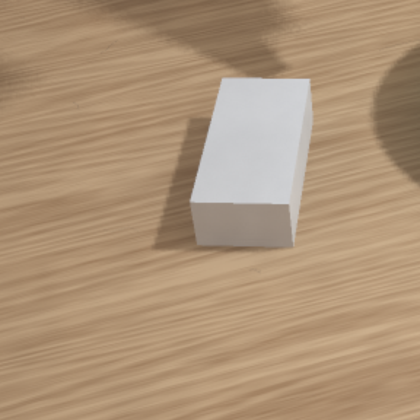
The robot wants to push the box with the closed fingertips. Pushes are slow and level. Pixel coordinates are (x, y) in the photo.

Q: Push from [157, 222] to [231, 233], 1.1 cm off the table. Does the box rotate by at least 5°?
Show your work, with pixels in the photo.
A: In the photo, it goes mostly right.
The center of mass is at [255, 158]. Projected to the push's height, it's at [256, 162].
The push's line passes below the center of mass.
Pushing right, below the center of mass, turns it counterclockwise.
Answer: Yes.
